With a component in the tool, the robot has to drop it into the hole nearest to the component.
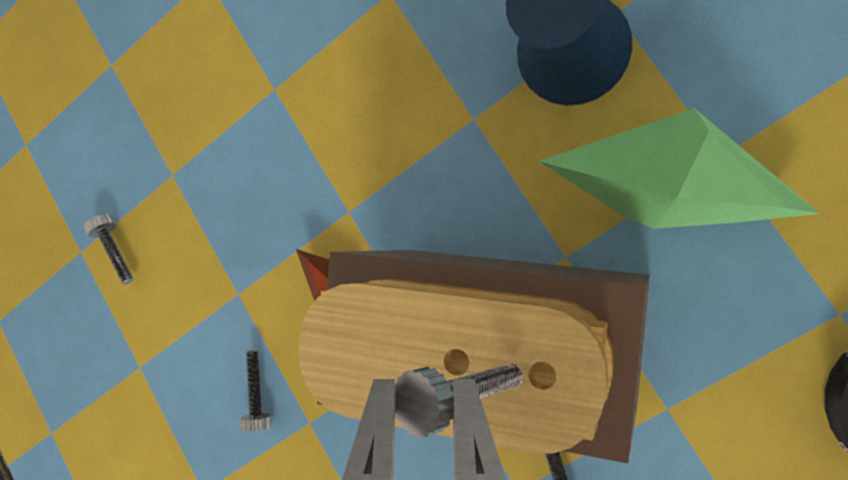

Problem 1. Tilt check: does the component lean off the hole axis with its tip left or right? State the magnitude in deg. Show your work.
Tip at (513, 374)
20 mm back along its center line: (449, 393)
If it were straight, that would be at (491, 394)
The difference has a component of 44.2 px left
At about 5.25 px/mm, that's 44.2 / 5.25 = 8.4 mm
Its tail end leans asin(8.4 / 20) = 25° that way, so its tip points right
Answer: right, 25 deg
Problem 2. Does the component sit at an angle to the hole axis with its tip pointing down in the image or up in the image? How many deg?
up, 2 deg
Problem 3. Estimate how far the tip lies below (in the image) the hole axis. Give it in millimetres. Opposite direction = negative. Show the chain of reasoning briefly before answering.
Tip at (513, 374), hole at (542, 375)
Gap along the axis ≈ 4.8 mm
Pushed straight in, it lands at (518, 370)
Its miss has a component of 3.4 px up in the image
Scale that way ≈ 4.67 px/mm
Offset = 3.4 / 4.67 = 0.7 mm
Answer: -0.7
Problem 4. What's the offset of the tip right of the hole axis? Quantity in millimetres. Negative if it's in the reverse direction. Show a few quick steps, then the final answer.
Tip at (513, 374), hole at (542, 375)
Gap along the axis ≈ 4.8 mm
Pushed straight in, it lands at (518, 370)
Its miss has a component of 23.8 px left
Scale that way ≈ 4.66 px/mm
Offset = 23.8 / 4.66 = 5.1 mm
Answer: -5.1
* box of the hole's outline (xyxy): [528, 361, 556, 389]
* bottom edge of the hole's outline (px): (542, 389)
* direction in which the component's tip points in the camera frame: [0.70, -0.04, 0.72]
